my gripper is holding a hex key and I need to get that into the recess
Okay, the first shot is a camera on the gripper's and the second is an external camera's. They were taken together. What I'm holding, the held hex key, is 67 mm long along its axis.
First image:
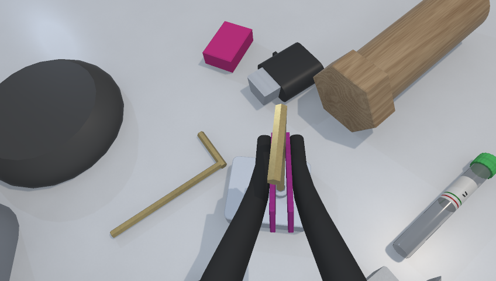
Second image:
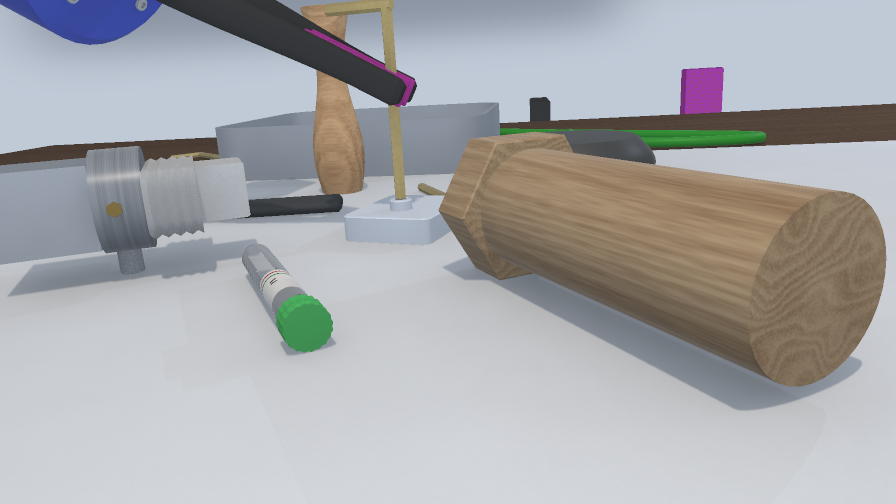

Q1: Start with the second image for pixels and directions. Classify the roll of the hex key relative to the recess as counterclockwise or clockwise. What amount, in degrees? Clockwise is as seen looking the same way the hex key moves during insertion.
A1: 0°
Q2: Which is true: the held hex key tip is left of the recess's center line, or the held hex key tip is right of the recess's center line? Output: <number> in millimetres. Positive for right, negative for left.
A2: +0.1
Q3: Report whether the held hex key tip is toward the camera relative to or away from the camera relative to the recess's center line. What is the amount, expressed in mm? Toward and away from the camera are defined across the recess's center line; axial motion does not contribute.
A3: Away, 0.2 mm
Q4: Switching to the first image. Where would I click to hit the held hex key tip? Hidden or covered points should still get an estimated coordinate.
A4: (280, 187)
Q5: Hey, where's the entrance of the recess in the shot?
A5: (280, 187)
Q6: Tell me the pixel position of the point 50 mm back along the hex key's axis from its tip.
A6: (280, 136)
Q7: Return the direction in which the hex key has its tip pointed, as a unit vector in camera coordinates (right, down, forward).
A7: [0.08, 0.47, 0.88]
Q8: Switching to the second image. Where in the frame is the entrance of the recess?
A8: (400, 198)
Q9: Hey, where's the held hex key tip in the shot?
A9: (400, 198)
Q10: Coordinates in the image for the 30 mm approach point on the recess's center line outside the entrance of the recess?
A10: (393, 113)
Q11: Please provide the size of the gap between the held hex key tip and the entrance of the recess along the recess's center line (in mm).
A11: 0.2 mm
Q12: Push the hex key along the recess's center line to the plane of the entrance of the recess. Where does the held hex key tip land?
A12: (400, 198)
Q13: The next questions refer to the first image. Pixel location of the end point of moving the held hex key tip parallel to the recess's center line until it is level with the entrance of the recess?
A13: (280, 187)
